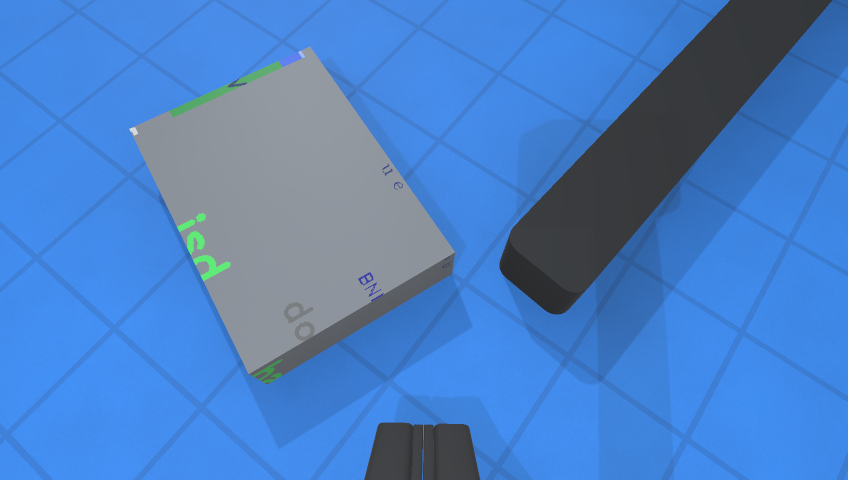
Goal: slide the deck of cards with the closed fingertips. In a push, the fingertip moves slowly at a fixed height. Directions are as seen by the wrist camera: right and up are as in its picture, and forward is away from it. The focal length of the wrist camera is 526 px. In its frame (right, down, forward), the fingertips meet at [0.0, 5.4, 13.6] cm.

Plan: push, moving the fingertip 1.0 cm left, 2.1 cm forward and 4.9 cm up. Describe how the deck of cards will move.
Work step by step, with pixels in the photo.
The push goes from [423, 448] to [389, 257].
In the photo, it goes mostly up.
The center of mass is at [290, 201]. Projected to the push's height, it's at [288, 196].
The push's line passes right of the center of mass.
Pushing up, right of the center of mass, turns it counterclockwise.
Answer: It slides, and turns counterclockwise by about 10° (seen from above).

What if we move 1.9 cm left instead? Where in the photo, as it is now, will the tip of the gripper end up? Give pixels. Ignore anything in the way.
[351, 448]

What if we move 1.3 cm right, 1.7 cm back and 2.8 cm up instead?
[481, 354]
